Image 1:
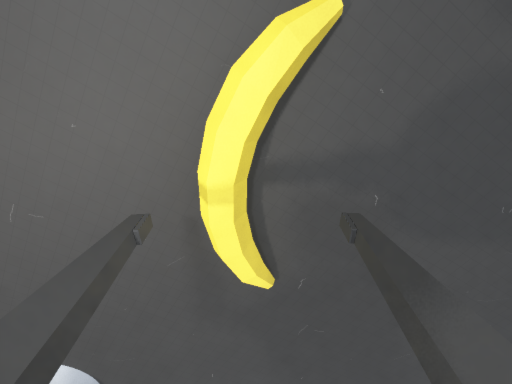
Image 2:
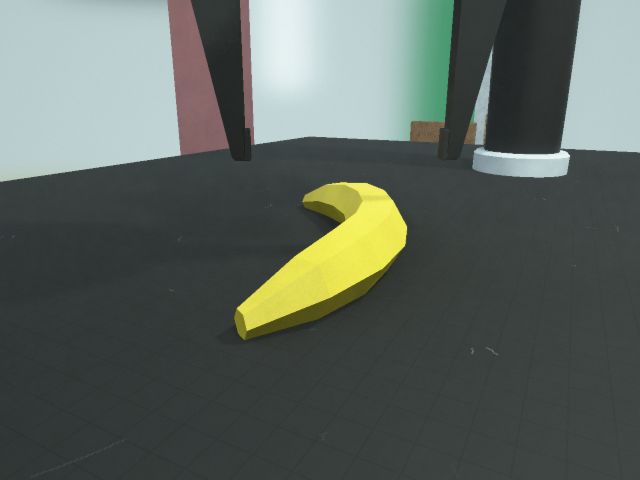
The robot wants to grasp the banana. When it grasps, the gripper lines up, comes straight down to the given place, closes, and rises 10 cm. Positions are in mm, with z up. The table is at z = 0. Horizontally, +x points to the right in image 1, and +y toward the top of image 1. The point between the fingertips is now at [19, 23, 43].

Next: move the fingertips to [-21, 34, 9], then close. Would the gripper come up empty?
No.

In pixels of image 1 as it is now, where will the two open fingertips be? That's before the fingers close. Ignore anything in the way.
[99, 171] and [256, 171]

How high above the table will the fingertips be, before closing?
9 mm

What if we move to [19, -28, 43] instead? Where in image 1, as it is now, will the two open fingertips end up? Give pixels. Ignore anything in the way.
[168, 294] and [326, 292]

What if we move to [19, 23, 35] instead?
[157, 211] and [335, 210]

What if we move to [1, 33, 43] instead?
[107, 202] and [303, 201]

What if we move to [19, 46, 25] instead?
[156, 161] and [335, 160]

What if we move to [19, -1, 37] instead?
[164, 251] and [330, 249]

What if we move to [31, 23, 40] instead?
[178, 216] and [362, 215]

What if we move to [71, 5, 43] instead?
[257, 247] and [432, 246]
